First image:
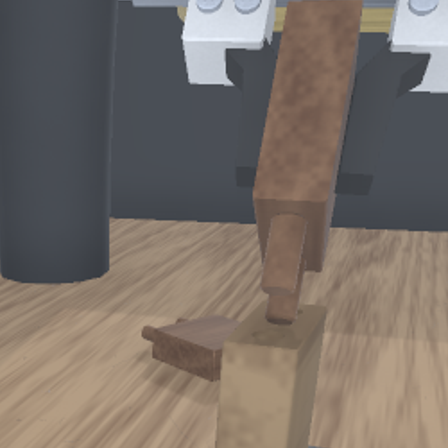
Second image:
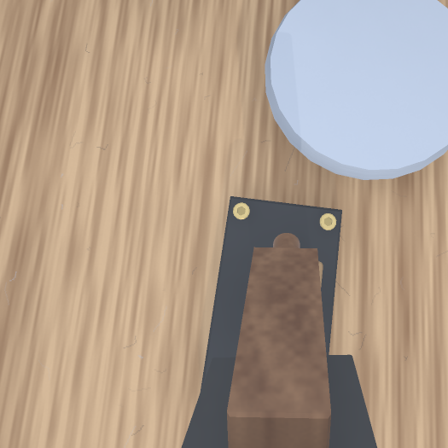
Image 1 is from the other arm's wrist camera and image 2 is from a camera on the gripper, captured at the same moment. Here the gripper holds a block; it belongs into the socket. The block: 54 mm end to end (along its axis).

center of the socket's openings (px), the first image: [278, 322]
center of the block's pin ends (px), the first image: [278, 307]
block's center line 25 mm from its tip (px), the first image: [299, 191]
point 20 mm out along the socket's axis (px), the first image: [288, 231]
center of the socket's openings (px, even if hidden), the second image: [287, 328]
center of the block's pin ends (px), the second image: [286, 277]
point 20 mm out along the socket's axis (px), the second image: [288, 346]
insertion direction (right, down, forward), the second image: [-0.03, 0.23, 0.97]
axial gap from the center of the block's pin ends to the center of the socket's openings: 7.2 mm
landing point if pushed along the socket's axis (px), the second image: [285, 275]
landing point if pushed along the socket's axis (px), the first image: [274, 340]
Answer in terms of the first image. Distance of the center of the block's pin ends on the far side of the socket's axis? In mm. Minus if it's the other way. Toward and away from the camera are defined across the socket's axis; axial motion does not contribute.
-13.7
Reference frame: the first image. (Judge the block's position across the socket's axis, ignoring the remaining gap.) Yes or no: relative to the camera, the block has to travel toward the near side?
No
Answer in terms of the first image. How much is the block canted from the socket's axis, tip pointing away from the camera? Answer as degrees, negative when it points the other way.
-32
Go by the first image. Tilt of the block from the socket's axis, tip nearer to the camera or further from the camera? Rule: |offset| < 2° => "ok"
nearer
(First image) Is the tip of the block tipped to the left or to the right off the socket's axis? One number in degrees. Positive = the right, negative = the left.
-4
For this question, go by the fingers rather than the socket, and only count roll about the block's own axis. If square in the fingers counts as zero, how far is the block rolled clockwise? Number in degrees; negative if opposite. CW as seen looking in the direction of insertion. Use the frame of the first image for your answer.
3
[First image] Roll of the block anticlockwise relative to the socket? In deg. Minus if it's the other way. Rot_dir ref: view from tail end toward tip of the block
6
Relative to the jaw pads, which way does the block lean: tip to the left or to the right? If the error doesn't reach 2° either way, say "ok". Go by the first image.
ok
